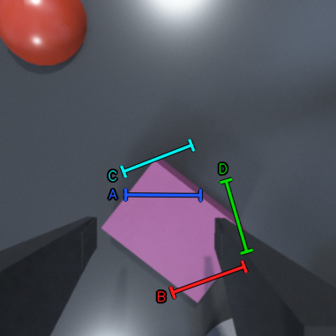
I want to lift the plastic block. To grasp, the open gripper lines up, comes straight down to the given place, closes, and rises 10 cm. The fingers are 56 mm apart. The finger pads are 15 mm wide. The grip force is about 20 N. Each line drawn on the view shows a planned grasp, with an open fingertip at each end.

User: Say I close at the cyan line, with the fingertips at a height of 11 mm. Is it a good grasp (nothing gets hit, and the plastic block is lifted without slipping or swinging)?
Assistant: No.
